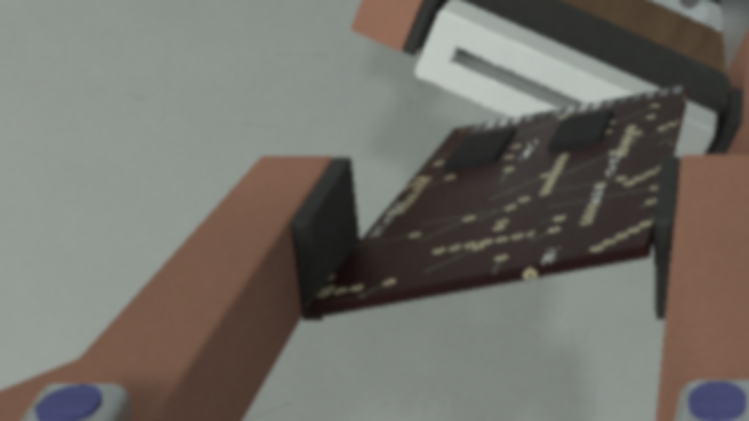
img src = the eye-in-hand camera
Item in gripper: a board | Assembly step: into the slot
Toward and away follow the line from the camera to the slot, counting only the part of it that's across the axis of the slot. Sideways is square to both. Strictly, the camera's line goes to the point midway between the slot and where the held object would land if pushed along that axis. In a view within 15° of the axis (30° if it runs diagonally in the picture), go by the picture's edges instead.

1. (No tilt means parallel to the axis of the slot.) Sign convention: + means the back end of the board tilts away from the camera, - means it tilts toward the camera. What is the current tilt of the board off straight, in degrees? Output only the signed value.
-6

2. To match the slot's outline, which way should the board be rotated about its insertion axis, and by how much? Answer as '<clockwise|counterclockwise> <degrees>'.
clockwise 36

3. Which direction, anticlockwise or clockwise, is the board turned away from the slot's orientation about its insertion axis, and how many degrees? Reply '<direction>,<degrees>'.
anticlockwise,36

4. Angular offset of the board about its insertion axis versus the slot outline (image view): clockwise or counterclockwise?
counterclockwise

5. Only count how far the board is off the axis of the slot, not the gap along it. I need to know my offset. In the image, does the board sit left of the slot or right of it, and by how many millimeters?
Right of it, 1 mm

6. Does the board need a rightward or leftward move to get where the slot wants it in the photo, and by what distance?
Leftward, 1 mm

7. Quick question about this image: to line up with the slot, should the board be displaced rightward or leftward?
It should be displaced leftward.

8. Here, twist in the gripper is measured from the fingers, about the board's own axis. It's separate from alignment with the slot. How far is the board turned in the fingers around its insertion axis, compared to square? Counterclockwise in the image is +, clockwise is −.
11°

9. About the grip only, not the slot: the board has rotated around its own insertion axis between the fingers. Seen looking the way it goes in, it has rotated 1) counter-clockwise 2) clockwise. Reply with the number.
1

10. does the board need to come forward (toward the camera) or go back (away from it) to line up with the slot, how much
back, 2 mm

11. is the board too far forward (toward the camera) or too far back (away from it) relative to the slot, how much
too far forward, 2 mm
